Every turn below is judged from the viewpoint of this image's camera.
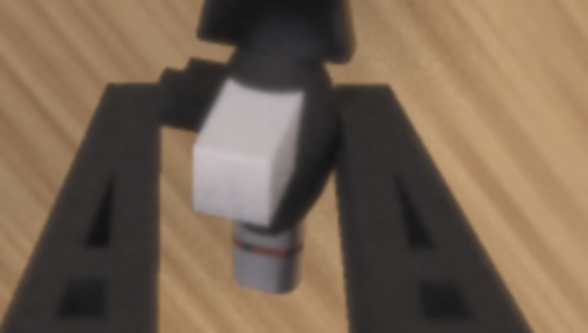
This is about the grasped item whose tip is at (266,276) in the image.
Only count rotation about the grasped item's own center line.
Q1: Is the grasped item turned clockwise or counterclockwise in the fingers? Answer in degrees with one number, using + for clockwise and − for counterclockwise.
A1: 18
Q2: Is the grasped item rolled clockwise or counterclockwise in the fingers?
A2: Clockwise
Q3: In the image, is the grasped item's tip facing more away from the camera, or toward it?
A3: Away
